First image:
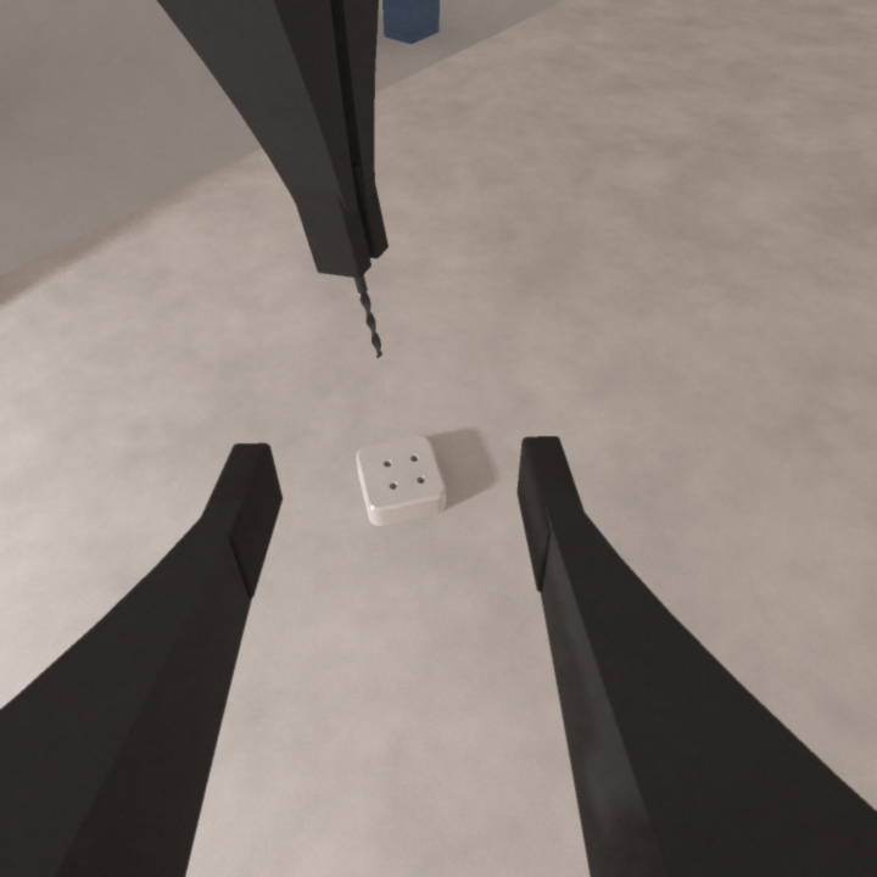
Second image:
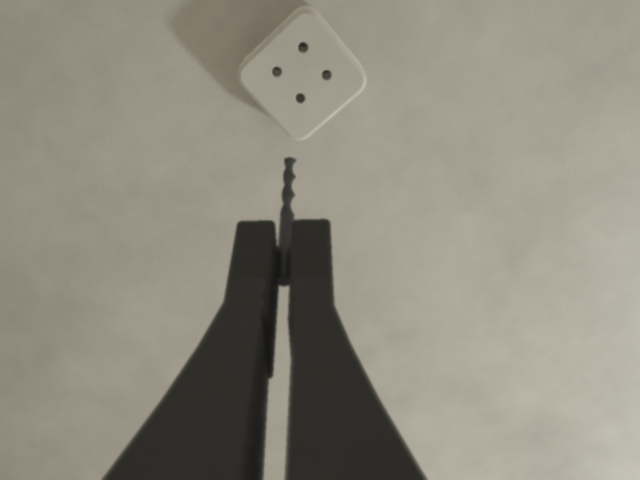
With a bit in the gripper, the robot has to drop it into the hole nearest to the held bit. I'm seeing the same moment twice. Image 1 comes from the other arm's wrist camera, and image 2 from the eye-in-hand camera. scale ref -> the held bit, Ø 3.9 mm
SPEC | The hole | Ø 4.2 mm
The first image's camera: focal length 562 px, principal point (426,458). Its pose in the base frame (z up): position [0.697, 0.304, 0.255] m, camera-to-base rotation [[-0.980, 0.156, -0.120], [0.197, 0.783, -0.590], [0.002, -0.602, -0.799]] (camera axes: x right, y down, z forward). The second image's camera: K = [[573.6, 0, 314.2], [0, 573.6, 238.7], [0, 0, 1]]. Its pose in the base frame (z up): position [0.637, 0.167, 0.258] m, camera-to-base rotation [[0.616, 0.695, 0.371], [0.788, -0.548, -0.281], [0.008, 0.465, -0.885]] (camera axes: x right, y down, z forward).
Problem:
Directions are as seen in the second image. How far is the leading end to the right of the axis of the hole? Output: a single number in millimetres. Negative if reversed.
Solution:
-2.0
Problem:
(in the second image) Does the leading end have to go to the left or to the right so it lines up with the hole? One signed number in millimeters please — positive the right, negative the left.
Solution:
2.0
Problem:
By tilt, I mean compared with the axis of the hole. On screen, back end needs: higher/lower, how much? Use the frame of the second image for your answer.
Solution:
Higher, 10°
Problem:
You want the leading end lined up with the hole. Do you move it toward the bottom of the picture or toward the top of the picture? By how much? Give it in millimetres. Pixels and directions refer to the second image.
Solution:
0.4 mm up
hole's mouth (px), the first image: (387,463)
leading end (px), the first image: (379,355)
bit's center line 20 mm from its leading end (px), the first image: (369,315)
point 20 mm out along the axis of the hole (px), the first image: (385,439)
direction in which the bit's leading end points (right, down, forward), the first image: [0.15, 0.65, 0.74]
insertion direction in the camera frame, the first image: [0.00, 0.60, 0.80]
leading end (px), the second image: (290,159)
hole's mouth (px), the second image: (300,98)
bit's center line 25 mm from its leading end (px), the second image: (287,205)
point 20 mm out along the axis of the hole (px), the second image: (299,111)
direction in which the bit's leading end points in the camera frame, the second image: [-0.01, -0.61, 0.80]
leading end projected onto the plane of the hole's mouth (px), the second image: (295,99)
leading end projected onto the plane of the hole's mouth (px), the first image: (388,460)
